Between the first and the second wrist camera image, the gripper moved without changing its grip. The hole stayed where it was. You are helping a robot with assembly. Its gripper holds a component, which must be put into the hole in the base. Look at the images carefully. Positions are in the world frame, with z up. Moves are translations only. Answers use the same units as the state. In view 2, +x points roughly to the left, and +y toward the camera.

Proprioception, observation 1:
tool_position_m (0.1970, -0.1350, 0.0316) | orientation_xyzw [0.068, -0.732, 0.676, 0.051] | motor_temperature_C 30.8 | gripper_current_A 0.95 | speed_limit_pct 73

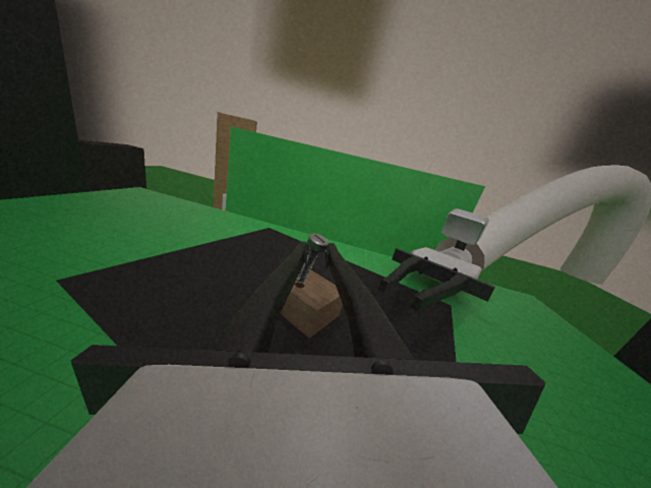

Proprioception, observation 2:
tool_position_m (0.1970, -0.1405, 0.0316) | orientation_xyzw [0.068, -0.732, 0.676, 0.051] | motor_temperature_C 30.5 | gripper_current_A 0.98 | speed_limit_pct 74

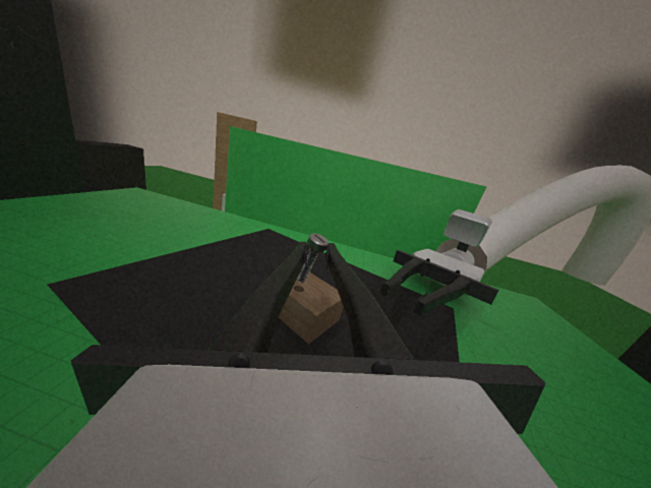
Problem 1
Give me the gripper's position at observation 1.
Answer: (0.1970, -0.1350, 0.0316)
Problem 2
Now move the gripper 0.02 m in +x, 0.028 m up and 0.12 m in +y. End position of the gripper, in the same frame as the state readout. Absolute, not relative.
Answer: (0.2170, -0.0205, 0.0596)
